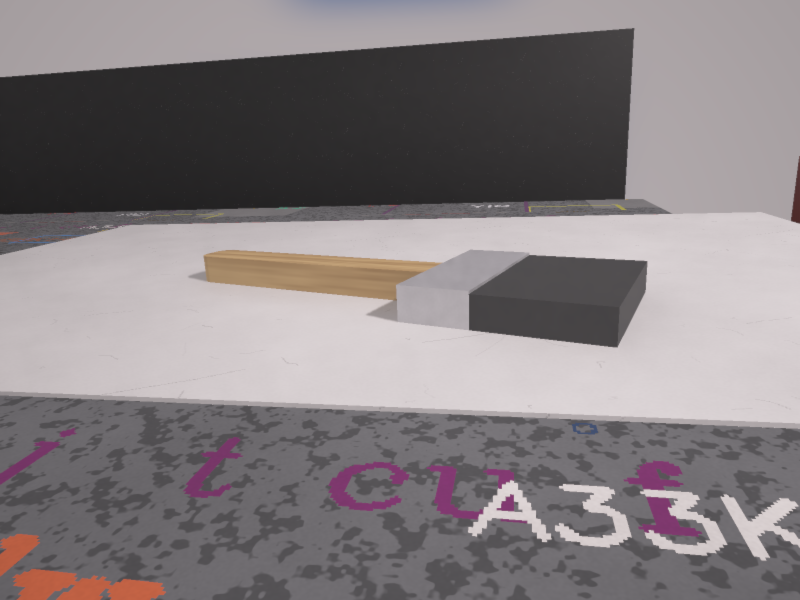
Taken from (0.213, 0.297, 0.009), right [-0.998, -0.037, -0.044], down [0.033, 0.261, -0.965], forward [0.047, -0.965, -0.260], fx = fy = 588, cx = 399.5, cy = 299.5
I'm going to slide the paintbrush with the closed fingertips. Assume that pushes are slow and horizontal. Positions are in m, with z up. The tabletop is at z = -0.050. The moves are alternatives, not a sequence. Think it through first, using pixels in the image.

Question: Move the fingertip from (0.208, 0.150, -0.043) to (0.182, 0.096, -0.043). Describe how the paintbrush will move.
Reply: Center of mass: (444, 282)
Path: (446, 345) to (515, 291)
Looking along the push, its line passes 0.030 m right of the center of mass.
Pushing on the right turns it counterclockwise.
Answer: It slides, and turns counterclockwise by about 15° (seen from above).

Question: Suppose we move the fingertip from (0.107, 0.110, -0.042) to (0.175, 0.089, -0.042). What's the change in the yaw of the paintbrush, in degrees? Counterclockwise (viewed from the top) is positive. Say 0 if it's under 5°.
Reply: Center of mass: (444, 282)
Path: (756, 290) to (533, 282)
Looking along the push, its line passes 0.002 m left of the center of mass.
That leaves almost no lever to turn it.
Answer: 0
